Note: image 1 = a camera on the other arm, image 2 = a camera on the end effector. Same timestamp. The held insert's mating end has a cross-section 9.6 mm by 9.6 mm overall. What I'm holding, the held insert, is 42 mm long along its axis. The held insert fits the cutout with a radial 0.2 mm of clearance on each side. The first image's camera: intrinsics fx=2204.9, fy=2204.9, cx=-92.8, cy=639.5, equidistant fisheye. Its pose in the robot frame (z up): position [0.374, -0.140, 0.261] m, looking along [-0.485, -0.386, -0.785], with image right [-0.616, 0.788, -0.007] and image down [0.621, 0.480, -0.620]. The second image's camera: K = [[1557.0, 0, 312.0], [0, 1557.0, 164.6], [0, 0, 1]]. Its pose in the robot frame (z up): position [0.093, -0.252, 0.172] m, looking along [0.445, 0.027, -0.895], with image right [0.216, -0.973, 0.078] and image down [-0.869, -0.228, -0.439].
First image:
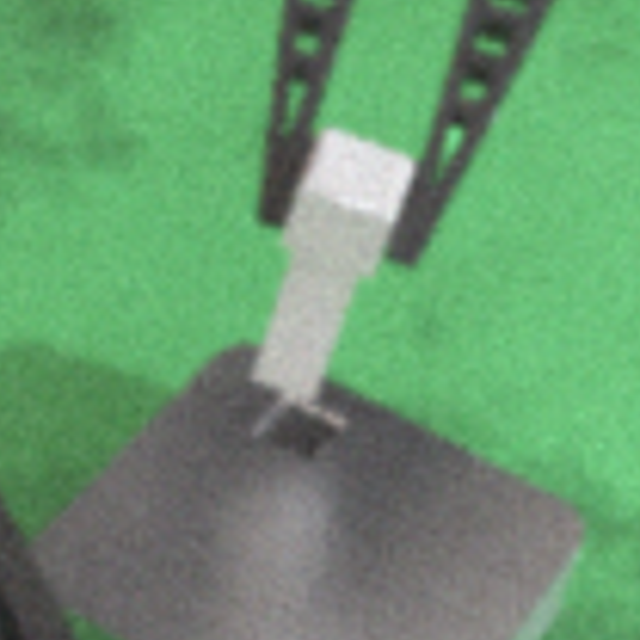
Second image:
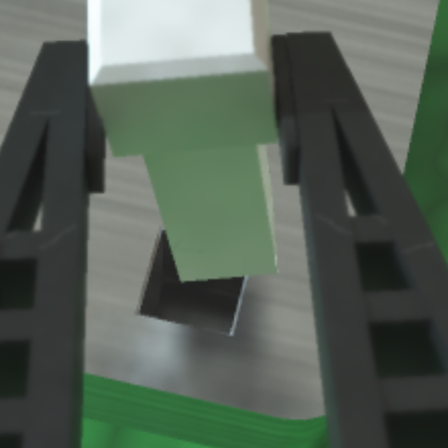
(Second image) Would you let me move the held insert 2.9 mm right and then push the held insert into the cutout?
No. That move goes the wrong way. Tilt the held insert's top 7.1° right, pivoting on its bottom. Roll it 16.2° clockwise, as seen from its top. Shift the held insert 2.9 mm left. Then slide it straight in.
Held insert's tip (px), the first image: (290, 368)
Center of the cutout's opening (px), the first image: (299, 428)
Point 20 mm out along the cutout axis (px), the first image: (316, 335)
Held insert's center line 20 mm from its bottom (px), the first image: (321, 278)
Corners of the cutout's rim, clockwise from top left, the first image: (288, 396), (342, 424), (310, 460), (256, 432)
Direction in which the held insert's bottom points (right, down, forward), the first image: [-0.09, 0.55, 0.83]
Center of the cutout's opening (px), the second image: (195, 279)
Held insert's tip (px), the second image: (226, 233)
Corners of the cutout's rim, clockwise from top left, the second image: (162, 228), (251, 248), (230, 332), (139, 311)
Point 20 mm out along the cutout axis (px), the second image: (198, 201)
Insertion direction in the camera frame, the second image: [-0.08, 0.44, 0.90]
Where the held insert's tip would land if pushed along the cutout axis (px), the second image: (223, 278)
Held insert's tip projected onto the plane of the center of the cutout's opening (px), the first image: (281, 423)

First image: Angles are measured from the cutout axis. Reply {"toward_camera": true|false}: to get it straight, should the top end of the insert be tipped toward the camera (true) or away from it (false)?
{"toward_camera": false}
